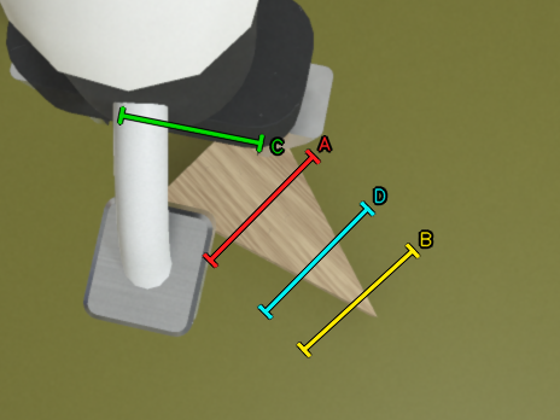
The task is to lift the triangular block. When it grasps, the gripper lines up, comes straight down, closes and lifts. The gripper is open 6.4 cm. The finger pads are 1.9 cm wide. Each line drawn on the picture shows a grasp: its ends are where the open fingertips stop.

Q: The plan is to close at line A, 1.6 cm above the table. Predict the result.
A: It's held firmly, and lifts cleanly.
